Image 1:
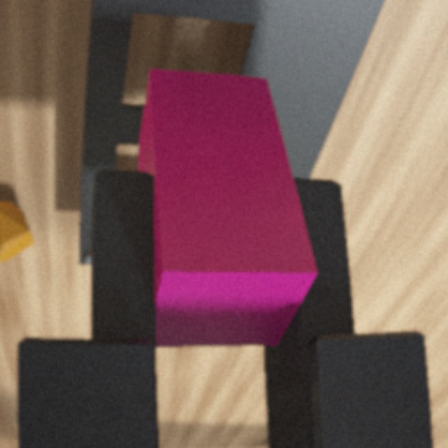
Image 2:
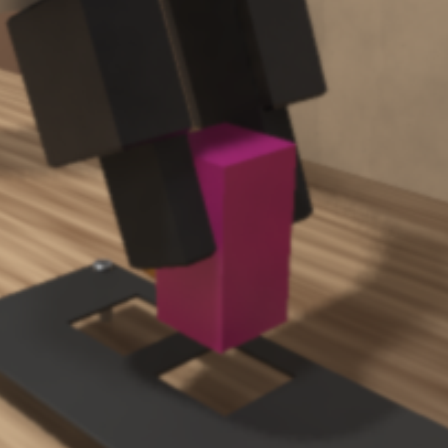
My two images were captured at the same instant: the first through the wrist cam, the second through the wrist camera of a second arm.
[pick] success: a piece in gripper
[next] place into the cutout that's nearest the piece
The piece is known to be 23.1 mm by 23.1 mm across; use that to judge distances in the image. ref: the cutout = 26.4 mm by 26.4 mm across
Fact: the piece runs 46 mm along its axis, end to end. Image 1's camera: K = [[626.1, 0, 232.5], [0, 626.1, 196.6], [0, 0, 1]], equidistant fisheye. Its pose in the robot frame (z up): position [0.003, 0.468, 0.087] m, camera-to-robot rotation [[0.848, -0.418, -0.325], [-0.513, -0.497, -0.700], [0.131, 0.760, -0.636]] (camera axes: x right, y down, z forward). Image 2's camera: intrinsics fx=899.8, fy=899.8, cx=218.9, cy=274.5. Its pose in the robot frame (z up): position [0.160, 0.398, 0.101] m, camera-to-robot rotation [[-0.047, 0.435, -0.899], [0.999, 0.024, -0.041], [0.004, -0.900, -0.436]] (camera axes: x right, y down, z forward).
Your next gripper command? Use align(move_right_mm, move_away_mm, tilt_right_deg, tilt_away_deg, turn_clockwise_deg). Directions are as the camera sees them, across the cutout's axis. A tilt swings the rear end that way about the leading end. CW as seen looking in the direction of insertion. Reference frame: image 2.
align(1.0, 1.0, 0, 0, 0)

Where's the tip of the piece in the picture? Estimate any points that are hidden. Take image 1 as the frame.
(199, 117)

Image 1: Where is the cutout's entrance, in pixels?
(186, 67)

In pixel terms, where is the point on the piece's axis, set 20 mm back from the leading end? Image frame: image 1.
(209, 190)

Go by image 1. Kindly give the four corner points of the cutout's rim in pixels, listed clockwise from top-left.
(133, 13), (256, 24), (231, 114), (122, 107)

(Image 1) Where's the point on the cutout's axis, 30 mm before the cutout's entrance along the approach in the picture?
(198, 163)

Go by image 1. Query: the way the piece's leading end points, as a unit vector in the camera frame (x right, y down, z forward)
[-0.13, -0.76, 0.64]

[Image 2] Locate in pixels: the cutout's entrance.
(225, 375)

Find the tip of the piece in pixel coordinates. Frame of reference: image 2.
(222, 320)

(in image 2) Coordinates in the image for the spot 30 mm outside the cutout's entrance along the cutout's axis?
(226, 270)

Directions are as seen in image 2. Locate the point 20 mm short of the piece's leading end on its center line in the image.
(223, 247)

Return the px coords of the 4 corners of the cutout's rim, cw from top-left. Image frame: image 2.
(153, 374), (226, 339), (297, 375), (224, 416)

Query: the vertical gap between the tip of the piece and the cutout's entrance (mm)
16.8

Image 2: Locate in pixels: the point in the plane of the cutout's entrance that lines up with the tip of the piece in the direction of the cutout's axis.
(221, 377)

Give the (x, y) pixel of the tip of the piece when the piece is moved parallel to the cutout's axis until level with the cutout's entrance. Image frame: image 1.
(192, 67)
